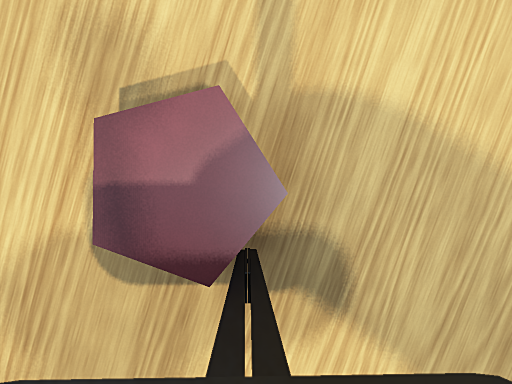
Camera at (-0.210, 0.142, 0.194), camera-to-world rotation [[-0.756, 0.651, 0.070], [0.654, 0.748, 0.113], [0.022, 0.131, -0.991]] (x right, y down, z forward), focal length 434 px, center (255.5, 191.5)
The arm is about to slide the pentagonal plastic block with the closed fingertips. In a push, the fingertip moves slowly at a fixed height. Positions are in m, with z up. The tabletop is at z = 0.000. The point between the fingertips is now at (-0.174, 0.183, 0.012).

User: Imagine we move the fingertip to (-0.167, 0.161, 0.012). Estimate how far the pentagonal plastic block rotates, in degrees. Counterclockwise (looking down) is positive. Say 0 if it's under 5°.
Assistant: -14

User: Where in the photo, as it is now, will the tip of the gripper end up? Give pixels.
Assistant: (201, 236)

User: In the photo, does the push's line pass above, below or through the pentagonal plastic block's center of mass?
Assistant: Below it
